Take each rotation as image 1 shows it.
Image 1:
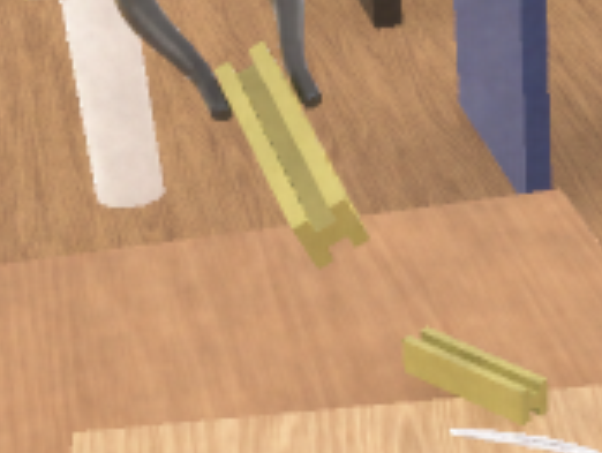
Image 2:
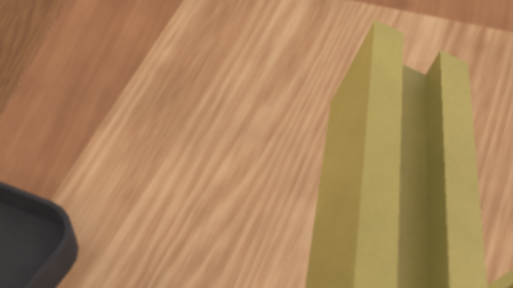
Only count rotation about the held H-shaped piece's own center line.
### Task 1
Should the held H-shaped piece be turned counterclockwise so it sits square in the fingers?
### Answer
no
